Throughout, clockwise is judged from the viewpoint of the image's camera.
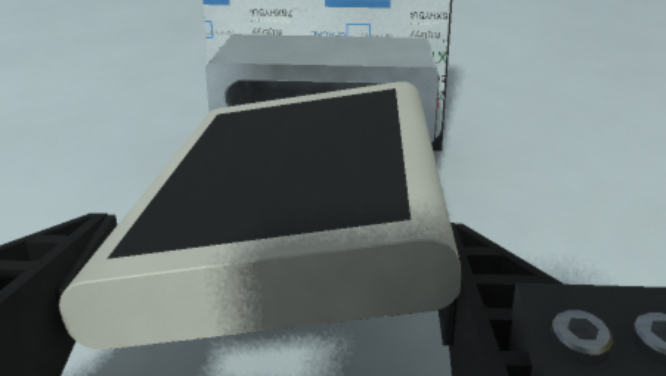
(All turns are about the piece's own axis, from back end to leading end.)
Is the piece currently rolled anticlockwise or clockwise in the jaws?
Anticlockwise
